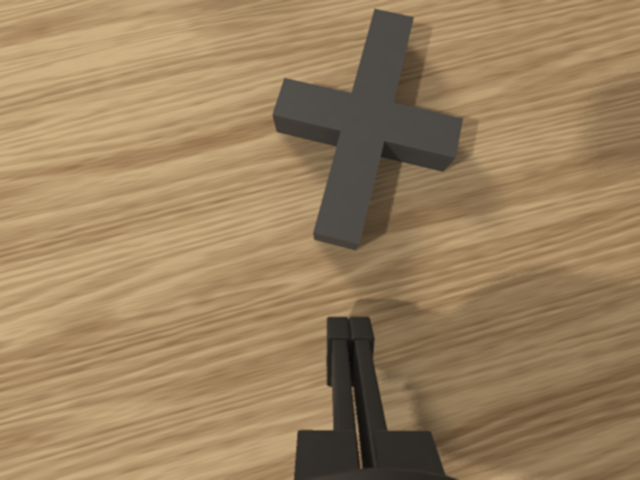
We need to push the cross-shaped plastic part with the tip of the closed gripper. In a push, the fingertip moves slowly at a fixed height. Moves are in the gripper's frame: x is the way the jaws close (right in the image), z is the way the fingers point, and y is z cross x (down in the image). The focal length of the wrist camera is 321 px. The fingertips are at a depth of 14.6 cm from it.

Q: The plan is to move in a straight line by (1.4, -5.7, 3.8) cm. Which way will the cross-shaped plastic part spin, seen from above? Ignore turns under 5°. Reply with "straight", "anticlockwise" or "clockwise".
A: straight
